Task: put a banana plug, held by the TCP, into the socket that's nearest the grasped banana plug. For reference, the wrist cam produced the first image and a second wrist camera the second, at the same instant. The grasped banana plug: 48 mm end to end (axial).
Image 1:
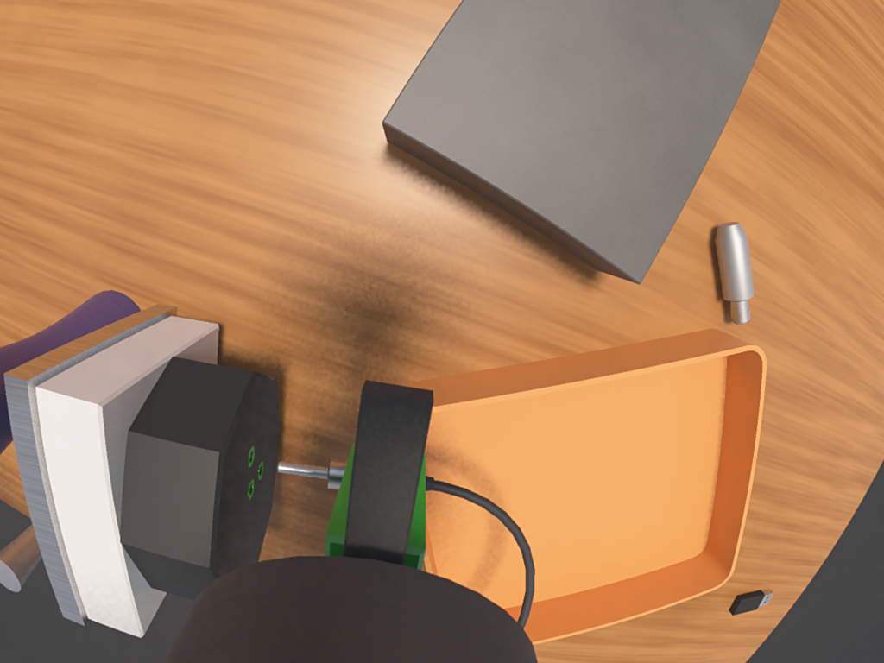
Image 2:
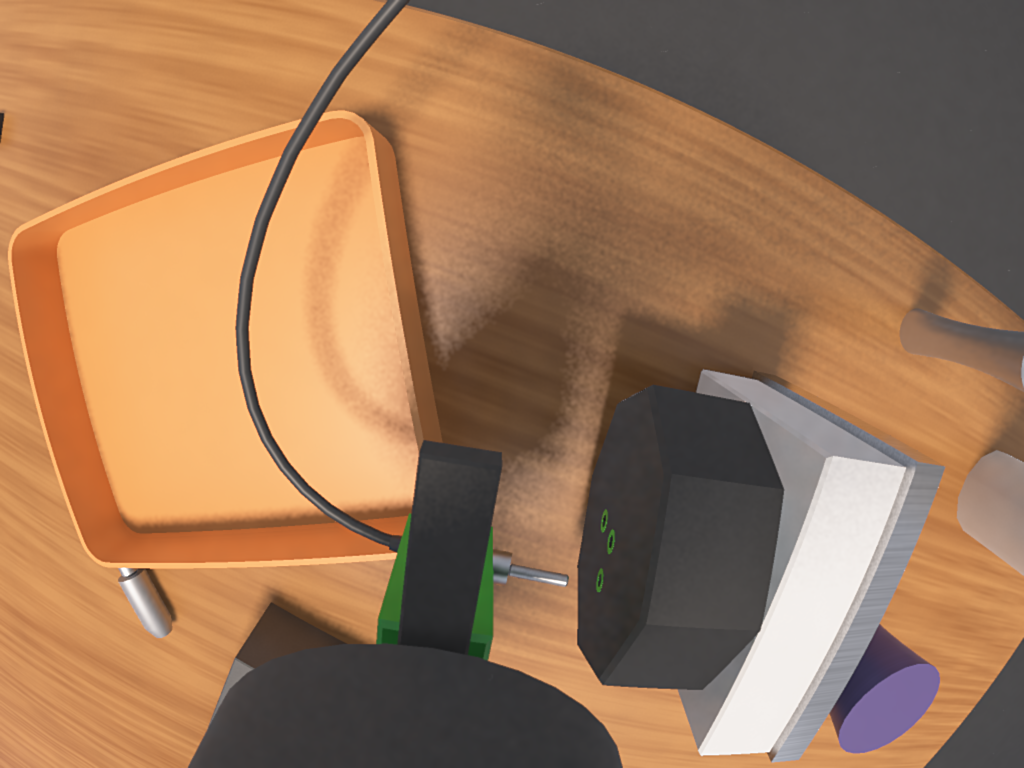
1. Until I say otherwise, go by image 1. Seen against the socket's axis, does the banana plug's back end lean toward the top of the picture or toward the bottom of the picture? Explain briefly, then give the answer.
Tip at [277, 466]
20 mm back along its center line: [335, 474]
If it were straight, that would be at [334, 476]
The difference has a component of 2.2 px toward the top of the picture
At about 2.88 px/mm, that's 2.2 / 2.88 = 0.8 mm
Its back end leans asin(0.8 / 20) = 2° that way, so its tip points toward the bottom of the picture
Answer: Up
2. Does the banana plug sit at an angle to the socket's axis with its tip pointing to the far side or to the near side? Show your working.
If it were straight, the banana plug would be seen about 80° from end-on
It's seen about 84° from end-on
Its back end leans 84 - 80 = 4° to the far side, so its tip points to the near side
Answer: Near side
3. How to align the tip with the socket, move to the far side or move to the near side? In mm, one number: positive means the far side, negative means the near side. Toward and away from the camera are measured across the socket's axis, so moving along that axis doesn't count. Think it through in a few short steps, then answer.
Image 1: tip at [277, 466], socket at [251, 456]
Image 2: tip at [567, 581], socket at [599, 580]
Let g be the gap along the axis, d the offset away from image 1's camera, and s the offset downward in image 1
s ≈ 1.6 mm
In image 1 it looks 9.5 mm out along the axis: 0.97 g + 0.24 d = 9.5
In image 2 it looks 1.5 mm across the axis (down is positive): -0.89 d - 0.45 s = 1.5
Solving: g = 10.4 mm, d = -2.5 mm
Answer: 2.5
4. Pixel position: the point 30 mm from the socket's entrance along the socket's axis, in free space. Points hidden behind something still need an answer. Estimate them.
[334, 471]
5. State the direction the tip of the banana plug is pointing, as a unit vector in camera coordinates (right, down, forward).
[-0.97, -0.14, -0.20]
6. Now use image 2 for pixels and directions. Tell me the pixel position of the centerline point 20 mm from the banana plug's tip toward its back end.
[502, 568]
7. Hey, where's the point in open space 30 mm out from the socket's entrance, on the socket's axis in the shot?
[503, 567]
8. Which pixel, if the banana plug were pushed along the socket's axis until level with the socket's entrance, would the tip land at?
[601, 585]
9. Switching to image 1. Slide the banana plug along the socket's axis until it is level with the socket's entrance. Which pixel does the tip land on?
[249, 461]
